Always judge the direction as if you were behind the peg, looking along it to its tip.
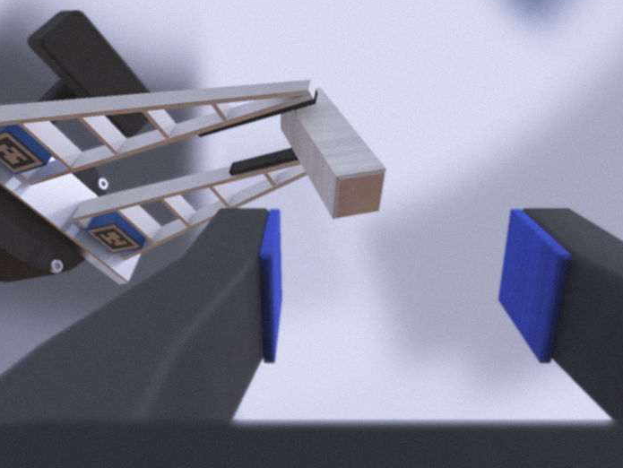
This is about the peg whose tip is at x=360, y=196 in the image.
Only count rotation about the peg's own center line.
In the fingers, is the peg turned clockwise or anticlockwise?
Anticlockwise

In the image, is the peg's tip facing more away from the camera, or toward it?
Toward
